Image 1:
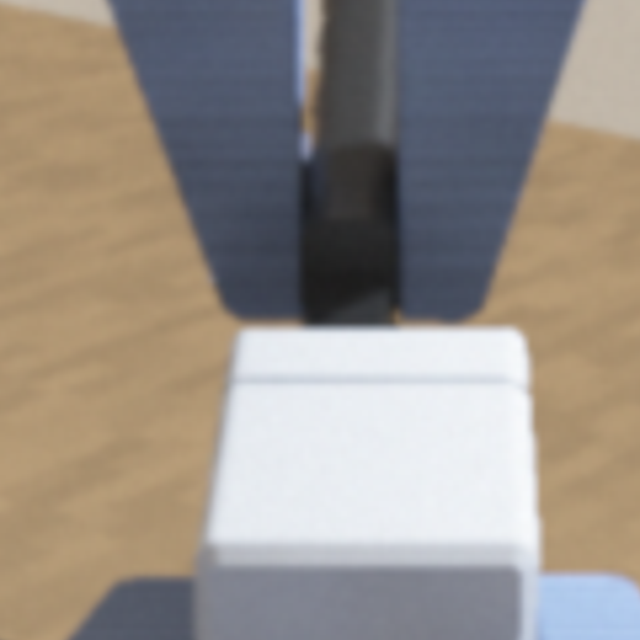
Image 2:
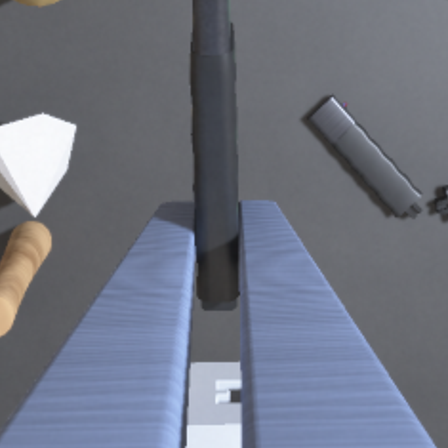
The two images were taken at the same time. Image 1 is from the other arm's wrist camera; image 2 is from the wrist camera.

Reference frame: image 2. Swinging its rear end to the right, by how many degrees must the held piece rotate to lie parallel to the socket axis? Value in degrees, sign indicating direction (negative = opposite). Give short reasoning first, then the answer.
Tip at (219, 301)
30 mm back along its center line: (214, 116)
If it were straight, that would be at (214, 103)
The difference has a component of 0.0 px to the left
At about 6.93 px/mm, that's 0.0 / 6.93 = 0.0 mm
Its rear end leans asin(0.0 / 30) = 0° that way
Answer: 0

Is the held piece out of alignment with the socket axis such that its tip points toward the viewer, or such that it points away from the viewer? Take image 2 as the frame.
away
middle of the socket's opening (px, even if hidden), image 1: (377, 463)
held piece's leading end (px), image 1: (346, 355)
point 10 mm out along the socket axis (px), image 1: (380, 382)
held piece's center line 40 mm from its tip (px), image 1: (364, 33)
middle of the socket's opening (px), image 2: (236, 391)
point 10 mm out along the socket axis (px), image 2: (234, 326)
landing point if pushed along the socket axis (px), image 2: (221, 391)
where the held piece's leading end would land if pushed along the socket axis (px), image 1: (338, 464)
